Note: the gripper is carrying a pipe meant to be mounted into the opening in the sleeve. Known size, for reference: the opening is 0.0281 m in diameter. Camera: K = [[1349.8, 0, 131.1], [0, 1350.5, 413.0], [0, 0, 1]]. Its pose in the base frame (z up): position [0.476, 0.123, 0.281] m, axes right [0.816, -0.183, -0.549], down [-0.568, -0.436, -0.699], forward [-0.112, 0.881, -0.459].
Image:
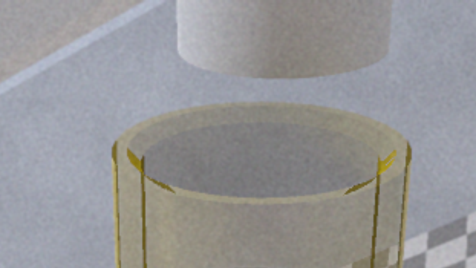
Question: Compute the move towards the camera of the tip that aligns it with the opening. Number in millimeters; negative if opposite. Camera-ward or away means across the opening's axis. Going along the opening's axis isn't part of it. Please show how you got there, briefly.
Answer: Tip at (282, 46), opening at (260, 148)
Gap along the axis ≈ 5.7 mm
Pushed straight in, it lands at (281, 89)
Its miss has a component of 58.3 px farther from the camera
Scale that way ≈ 2.6 px/mm
Offset = 58.3 / 2.6 = 22.4 mm
Answer: 22.4
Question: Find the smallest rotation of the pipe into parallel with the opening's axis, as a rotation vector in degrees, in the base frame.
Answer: [0, 1, 0]
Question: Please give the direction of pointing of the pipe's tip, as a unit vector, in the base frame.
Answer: [-0.51, 0.08, -0.85]
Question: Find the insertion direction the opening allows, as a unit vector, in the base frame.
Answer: [-0.52, 0.07, -0.85]
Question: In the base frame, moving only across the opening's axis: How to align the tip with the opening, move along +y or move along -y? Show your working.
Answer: Move right ≈ -2.4 mm, along [0.81, -0.28, -0.52]
Move farther from the camera ≈ -22.4 mm, along [0.27, 0.96, -0.09]
y: -2.4 × -0.28 + -22.4 × 0.96 = -20.8 mm
Answer: -y
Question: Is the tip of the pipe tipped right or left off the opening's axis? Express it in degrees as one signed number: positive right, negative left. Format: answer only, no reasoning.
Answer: 1
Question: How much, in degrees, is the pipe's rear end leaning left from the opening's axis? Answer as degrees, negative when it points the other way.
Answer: 1
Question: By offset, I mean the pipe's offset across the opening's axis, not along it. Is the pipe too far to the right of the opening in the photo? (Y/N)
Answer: Y
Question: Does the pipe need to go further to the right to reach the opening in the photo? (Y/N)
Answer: N
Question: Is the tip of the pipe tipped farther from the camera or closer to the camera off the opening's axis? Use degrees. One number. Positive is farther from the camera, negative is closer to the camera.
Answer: 1
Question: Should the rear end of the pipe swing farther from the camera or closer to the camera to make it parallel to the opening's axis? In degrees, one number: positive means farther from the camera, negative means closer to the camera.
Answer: 1
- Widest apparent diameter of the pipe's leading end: 211 px
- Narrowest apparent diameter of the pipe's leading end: 61 px
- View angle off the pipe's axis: 74°
